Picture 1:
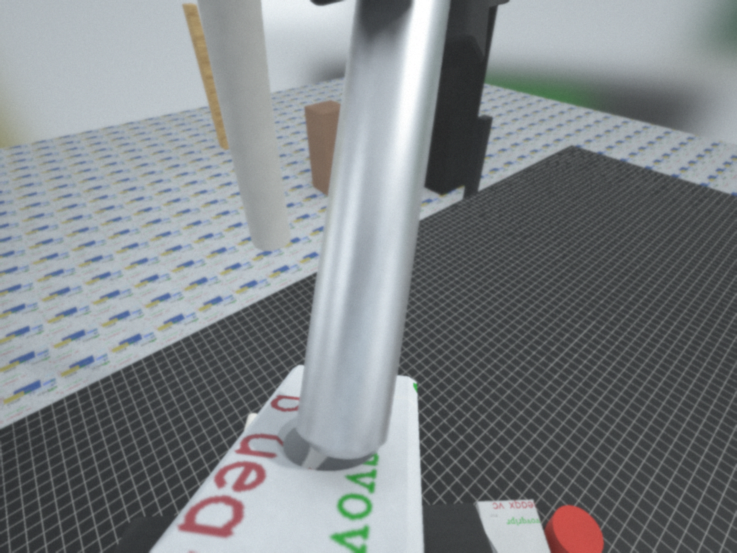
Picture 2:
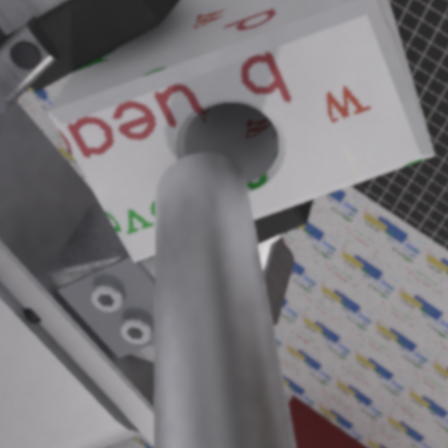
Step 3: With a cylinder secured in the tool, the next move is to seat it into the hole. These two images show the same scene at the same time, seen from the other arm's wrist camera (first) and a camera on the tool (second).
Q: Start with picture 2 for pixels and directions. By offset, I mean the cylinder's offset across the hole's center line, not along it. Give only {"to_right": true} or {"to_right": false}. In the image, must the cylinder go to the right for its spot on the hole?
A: {"to_right": true}
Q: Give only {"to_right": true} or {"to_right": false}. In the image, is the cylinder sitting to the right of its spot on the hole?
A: {"to_right": false}
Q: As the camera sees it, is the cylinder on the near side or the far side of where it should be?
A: the far side
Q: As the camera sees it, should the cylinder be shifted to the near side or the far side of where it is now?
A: the near side
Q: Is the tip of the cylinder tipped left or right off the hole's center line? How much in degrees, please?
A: left, 9°
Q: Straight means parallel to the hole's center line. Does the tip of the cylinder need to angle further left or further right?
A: Further right
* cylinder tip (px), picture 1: (340, 442)
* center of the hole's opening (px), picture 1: (329, 436)
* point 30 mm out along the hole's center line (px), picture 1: (340, 227)
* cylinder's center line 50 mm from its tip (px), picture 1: (394, 57)
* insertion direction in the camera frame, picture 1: [-0.07, 0.99, 0.16]
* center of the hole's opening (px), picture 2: (231, 147)
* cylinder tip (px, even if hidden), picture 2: (201, 185)
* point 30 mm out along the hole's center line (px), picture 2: (205, 299)
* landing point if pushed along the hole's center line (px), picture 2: (203, 174)
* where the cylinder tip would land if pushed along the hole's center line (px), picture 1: (339, 461)
